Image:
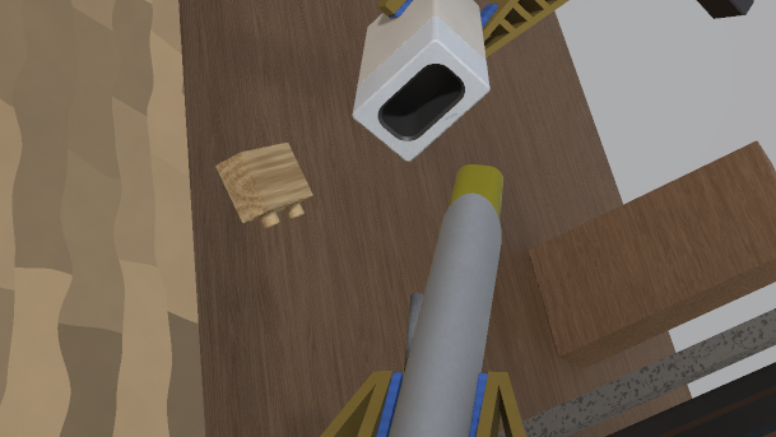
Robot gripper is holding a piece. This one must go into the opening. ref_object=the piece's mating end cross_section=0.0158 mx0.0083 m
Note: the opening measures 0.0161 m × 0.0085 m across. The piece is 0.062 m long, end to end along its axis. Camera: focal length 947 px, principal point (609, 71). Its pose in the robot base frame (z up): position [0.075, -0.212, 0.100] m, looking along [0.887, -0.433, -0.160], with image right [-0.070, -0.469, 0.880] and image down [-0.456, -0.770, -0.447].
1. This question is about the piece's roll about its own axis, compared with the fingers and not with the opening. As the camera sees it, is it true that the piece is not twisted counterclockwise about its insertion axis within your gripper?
Yes
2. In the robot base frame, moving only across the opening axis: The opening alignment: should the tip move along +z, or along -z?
-z
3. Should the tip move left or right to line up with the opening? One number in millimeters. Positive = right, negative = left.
-9.7
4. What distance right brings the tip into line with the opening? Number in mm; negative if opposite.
-9.7
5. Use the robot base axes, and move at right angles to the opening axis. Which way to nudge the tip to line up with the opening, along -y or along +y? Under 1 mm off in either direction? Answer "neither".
+y
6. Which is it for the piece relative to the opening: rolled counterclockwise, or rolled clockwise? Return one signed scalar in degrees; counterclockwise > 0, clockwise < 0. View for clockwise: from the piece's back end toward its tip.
+41.7
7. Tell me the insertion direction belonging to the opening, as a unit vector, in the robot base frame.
[0.99, 0.00, -0.11]
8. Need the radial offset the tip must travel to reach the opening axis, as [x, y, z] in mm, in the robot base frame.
[-0.3, 14.0, -2.9]
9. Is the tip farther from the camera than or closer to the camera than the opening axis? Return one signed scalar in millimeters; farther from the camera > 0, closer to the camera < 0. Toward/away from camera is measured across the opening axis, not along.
+10.6
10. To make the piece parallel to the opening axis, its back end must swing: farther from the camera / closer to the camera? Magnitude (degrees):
5.0° closer
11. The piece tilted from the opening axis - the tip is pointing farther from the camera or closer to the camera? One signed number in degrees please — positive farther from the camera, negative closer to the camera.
-5.0
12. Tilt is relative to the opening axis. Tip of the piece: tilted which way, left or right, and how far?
9.4° to the right
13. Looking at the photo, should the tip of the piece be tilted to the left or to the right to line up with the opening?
To the left.
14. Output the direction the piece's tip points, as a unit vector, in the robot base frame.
[1.00, -0.01, 0.07]
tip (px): (478, 199)
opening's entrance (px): (421, 102)
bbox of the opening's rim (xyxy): [381, 66, 461, 138]
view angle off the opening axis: 25.7°
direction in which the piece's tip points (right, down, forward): [0.00, -0.48, 0.88]
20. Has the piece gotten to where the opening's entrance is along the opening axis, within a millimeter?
no
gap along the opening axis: 18.6 mm
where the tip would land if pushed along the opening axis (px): (474, 149)
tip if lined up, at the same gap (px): (420, 149)
